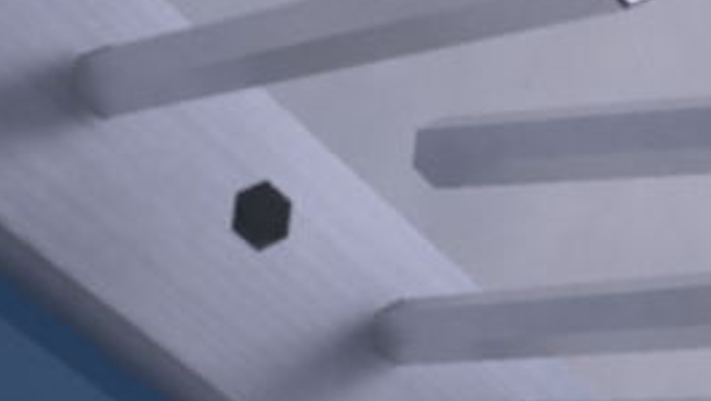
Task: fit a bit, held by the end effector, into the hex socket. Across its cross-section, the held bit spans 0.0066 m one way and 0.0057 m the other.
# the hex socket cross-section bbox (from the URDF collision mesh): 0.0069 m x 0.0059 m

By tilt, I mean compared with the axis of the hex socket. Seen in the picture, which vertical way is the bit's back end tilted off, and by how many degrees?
Down, 4°
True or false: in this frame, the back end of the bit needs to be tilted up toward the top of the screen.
True
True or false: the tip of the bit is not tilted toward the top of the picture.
False
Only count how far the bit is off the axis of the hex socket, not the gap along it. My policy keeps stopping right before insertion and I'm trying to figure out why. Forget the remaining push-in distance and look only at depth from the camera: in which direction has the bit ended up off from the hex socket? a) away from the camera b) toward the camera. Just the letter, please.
a
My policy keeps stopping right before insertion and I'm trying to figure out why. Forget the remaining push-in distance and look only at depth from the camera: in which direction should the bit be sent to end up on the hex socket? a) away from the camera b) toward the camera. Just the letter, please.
b
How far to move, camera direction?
5.8 mm toward the camera.
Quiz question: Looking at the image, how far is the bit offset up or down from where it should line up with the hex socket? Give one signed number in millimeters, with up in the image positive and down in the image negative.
+3.3 mm
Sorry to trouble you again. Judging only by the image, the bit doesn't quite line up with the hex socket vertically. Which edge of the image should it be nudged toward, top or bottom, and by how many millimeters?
Bottom, 3.3 mm
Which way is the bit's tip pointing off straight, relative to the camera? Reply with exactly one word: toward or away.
toward
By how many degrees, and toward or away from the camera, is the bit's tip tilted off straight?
4 degrees, toward the camera.
